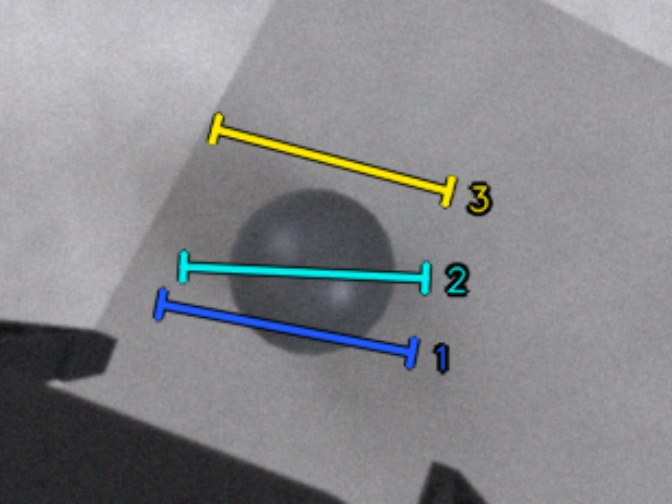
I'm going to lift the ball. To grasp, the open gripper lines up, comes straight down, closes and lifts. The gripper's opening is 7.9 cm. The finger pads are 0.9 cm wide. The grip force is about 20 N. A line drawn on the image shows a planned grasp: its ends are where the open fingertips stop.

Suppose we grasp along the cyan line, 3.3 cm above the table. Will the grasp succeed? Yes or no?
Yes
